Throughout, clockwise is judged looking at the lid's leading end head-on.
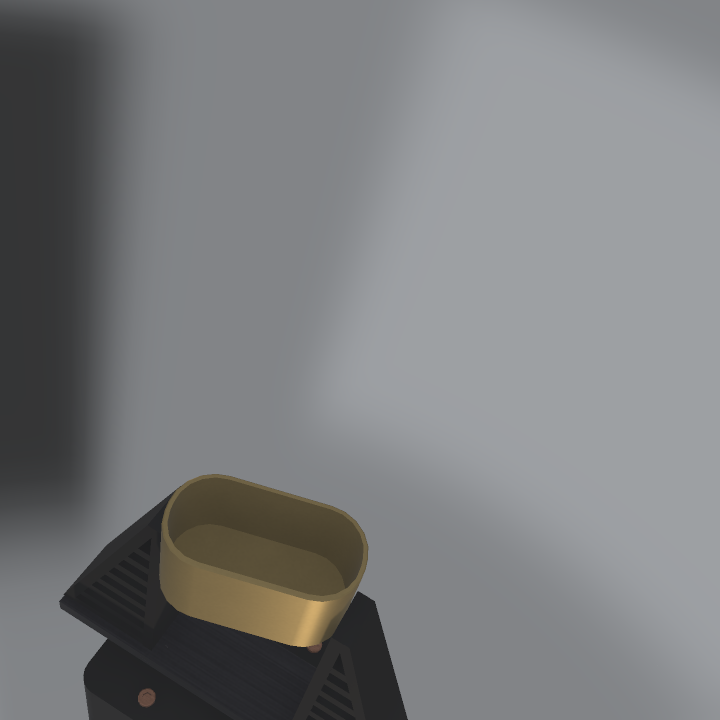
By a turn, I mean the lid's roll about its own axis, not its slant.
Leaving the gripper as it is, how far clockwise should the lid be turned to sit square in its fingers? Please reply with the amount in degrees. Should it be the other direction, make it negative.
16
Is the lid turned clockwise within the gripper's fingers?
no
